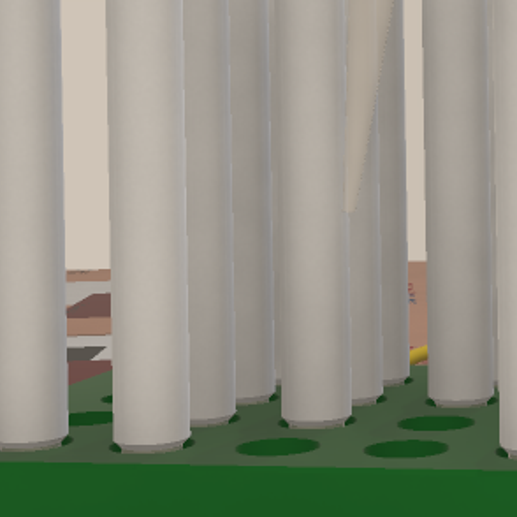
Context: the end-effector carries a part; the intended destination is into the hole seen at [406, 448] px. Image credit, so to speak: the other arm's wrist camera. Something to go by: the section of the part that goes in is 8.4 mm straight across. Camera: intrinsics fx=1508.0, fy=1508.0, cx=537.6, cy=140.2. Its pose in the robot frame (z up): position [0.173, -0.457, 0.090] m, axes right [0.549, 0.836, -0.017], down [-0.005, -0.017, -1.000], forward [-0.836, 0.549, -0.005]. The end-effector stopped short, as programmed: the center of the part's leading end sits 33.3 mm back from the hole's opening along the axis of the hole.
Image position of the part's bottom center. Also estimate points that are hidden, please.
(348, 212)
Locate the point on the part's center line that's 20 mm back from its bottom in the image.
(364, 61)
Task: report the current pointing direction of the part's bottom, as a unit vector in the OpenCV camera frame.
[-0.11, 0.99, 0.00]
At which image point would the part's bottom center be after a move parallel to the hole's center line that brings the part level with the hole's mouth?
(353, 464)
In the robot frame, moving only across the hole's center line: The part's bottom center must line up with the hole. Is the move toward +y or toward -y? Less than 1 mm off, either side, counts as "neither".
+y
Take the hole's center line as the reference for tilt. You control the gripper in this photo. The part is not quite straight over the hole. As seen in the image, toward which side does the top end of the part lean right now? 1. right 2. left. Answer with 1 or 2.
1
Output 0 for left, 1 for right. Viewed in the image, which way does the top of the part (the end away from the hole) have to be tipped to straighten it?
0
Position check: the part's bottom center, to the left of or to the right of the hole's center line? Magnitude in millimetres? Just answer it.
Left, 7 mm
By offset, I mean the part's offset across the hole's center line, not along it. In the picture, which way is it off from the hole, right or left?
left
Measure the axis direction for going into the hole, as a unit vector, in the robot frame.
[0.00, 0.00, -1.00]
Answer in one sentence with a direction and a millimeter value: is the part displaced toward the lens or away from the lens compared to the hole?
It is displaced 9 mm toward the lens.
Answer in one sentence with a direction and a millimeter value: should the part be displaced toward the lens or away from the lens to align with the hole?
It should be displaced 9 mm away from the lens.
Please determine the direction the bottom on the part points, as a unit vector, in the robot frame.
[-0.07, -0.10, -0.99]
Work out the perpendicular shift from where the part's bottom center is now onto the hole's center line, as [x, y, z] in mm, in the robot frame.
[-4.3, 10.3, 0.0]
